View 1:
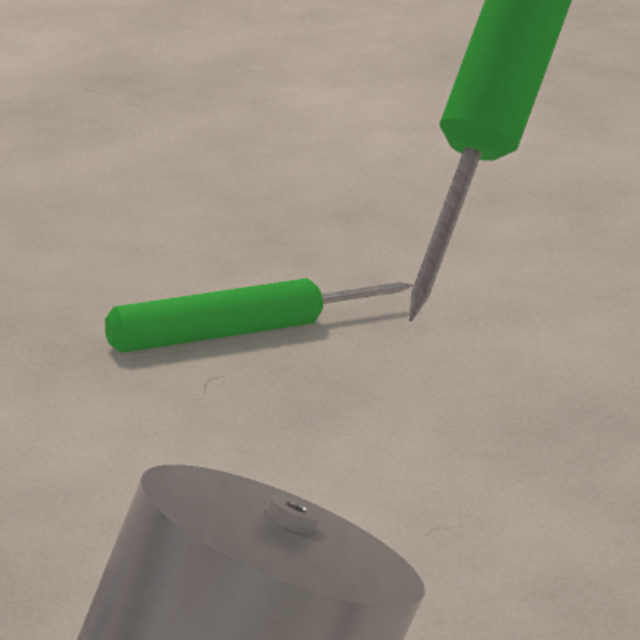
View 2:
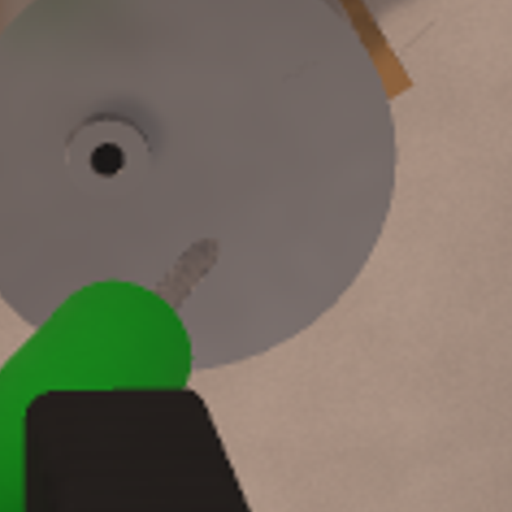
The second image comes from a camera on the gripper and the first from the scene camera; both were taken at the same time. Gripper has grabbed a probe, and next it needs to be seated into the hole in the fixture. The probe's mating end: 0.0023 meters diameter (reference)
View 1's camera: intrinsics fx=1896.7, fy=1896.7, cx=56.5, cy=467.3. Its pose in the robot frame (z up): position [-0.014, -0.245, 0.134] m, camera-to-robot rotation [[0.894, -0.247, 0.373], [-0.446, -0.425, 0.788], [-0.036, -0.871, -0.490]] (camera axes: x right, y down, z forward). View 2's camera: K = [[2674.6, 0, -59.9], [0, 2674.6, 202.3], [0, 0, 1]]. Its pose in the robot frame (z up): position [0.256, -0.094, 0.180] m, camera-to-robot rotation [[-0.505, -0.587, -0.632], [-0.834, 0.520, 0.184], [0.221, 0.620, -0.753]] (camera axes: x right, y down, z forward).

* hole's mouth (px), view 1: (296, 507)
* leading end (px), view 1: (410, 321)
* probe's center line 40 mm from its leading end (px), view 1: (520, 21)
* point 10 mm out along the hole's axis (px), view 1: (325, 438)
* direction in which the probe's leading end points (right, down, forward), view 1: [-0.35, 0.93, -0.06]
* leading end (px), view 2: (215, 239)
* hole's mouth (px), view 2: (108, 160)
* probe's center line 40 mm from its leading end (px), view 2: (47, 435)
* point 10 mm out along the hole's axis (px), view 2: (113, 196)
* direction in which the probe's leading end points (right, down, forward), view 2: [0.35, -0.29, 0.89]
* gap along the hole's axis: 29.0 mm
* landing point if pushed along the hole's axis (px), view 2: (187, 128)
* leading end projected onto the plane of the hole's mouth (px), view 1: (319, 530)
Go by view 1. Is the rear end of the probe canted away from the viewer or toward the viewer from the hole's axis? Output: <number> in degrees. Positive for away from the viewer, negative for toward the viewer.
20
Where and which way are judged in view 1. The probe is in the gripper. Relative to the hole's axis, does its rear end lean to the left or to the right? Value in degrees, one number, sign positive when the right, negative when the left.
-3
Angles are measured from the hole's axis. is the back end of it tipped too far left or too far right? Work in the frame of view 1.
left
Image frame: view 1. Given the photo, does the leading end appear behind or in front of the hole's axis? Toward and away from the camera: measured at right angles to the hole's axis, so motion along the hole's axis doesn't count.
in front
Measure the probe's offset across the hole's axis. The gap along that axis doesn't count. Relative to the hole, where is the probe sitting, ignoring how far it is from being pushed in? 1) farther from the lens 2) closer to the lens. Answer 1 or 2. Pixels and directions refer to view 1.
2
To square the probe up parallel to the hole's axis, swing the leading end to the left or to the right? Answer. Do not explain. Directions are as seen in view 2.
left
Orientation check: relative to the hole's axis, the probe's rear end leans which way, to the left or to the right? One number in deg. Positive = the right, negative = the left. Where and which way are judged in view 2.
-20
